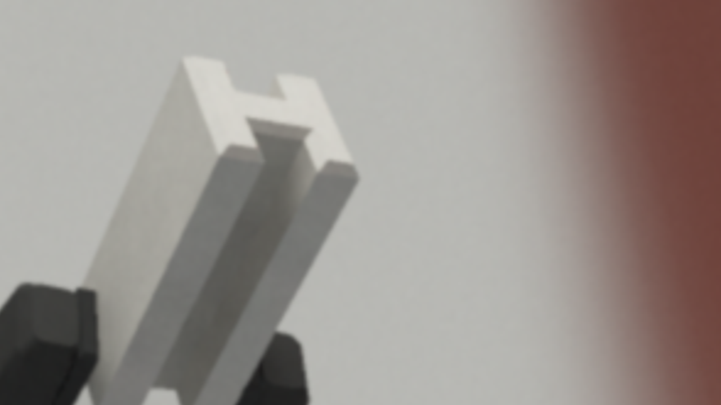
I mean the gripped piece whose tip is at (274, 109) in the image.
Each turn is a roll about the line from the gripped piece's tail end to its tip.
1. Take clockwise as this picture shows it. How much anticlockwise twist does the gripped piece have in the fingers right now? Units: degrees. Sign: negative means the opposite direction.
7
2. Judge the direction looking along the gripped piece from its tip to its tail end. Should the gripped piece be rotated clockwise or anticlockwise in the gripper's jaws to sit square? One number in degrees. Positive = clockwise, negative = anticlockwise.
7
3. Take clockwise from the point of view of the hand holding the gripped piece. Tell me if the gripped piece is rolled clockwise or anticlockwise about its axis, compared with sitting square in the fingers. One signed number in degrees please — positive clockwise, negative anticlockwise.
7
